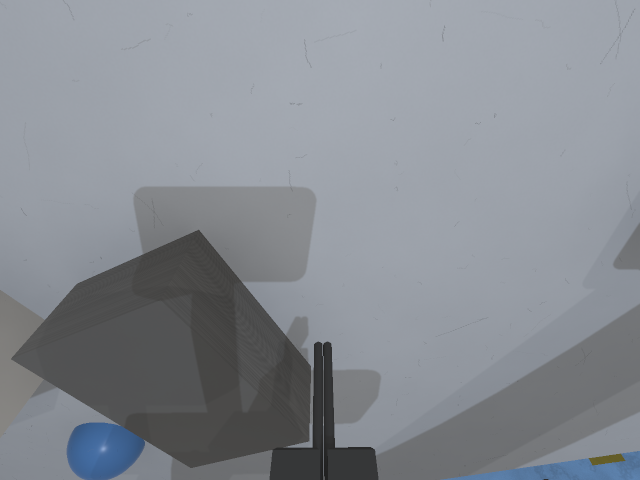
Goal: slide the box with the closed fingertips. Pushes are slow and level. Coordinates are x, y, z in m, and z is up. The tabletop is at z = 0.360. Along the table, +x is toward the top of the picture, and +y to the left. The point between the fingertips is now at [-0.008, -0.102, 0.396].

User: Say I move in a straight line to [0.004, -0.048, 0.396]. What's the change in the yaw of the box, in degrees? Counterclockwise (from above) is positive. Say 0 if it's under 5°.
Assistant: 17

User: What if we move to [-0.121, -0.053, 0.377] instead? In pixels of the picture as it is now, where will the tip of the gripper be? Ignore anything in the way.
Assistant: [245, 438]

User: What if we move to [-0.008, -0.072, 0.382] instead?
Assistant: [253, 325]
